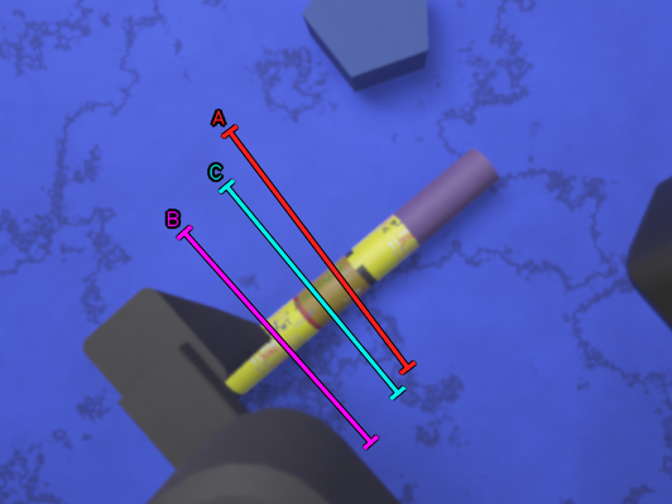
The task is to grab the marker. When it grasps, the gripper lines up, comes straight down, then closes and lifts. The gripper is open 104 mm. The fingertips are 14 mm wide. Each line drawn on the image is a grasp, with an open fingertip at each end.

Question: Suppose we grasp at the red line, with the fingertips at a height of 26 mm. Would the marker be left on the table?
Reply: Yes
